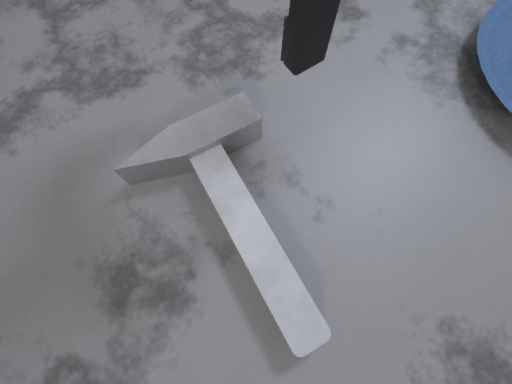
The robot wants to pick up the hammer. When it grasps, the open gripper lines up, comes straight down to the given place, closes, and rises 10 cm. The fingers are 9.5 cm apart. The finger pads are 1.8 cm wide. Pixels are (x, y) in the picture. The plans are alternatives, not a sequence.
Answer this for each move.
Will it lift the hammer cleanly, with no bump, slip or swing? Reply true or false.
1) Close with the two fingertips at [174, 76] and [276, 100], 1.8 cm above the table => false
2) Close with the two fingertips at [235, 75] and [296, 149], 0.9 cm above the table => false
